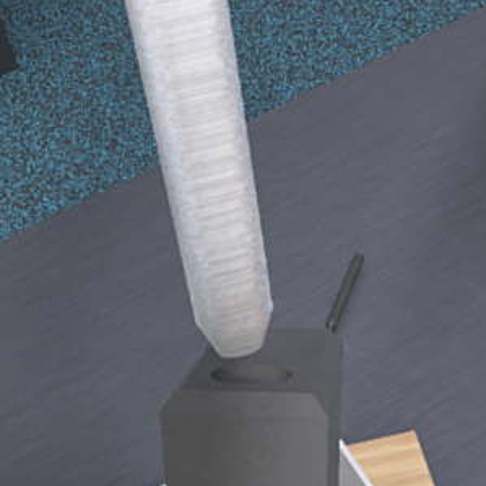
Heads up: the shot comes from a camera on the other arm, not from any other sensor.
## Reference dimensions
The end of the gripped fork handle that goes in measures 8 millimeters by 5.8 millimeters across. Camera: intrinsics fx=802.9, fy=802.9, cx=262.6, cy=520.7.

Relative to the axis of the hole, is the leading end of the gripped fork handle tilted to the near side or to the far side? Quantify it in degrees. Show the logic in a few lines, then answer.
If it were straight, the gripped fork handle would be seen about 74° from end-on
It's seen about 59° from end-on
Its rear end leans 74 - 59 = 15° to the near side, so its leading end points to the far side
So: far side, 15°
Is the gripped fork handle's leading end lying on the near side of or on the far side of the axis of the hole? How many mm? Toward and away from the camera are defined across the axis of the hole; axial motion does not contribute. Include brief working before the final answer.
Leading end at [240, 347], hole at [251, 374]
Gap along the axis ≈ 3.8 mm
Pushed straight in, it lands at [241, 381]
Its miss has a component of 7.1 px to the near side
Scale that way ≈ 2.86 px/mm
Offset = 7.1 / 2.86 = 2.5 mm
So: near side, 2.5 mm
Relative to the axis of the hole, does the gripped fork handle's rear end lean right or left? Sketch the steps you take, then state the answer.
Leading end at [240, 347]
20 mm back along its center line: [204, 152]
If it were straight, that would be at [233, 138]
The difference has a component of 28.5 px left
At about 10.94 px/mm, that's 28.5 / 10.94 = 2.6 mm
Its rear end leans asin(2.6 / 20) = 7° that way, so its leading end points right
So: left
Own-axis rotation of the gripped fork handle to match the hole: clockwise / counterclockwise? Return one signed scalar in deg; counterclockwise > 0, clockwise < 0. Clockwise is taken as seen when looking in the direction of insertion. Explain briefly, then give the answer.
Across its leading end, its midline runs from [218, 353] to [261, 341]
Matched to the hole, that would run from [218, 348] to [262, 345]
So it's rolled about 23° counterclockwise
So: -23
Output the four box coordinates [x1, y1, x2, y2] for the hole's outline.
[210, 364, 291, 384]
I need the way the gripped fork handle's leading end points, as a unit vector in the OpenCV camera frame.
[0.14, 0.72, 0.68]
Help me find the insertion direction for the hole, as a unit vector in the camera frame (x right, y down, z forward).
[0.02, 0.88, 0.47]
